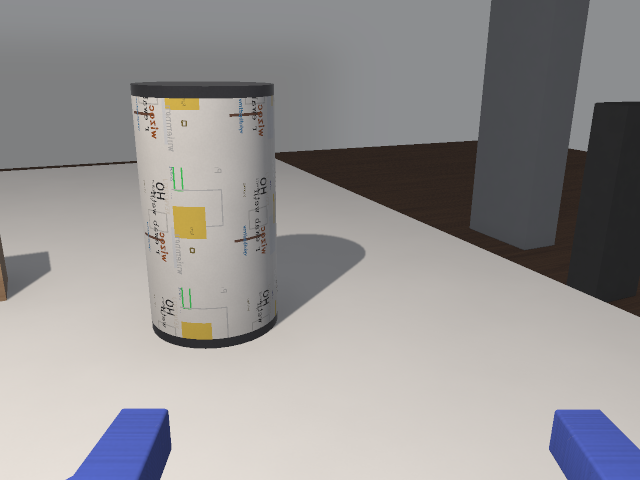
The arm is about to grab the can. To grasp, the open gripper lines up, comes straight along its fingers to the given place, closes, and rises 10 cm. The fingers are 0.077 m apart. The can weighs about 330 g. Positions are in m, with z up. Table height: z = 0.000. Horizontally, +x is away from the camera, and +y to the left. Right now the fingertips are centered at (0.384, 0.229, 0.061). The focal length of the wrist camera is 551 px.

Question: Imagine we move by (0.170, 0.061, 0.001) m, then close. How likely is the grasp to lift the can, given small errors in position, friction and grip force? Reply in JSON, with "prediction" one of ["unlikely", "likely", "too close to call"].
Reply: {"prediction": "likely"}

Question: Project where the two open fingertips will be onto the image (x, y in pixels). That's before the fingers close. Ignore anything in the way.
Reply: (134, 209) and (290, 210)

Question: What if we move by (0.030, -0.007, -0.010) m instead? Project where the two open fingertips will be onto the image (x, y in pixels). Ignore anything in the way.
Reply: (230, 389) and (528, 389)

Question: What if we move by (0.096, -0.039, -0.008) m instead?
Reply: (342, 286) and (549, 286)

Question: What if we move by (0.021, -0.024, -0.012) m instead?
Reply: (294, 420) and (608, 420)
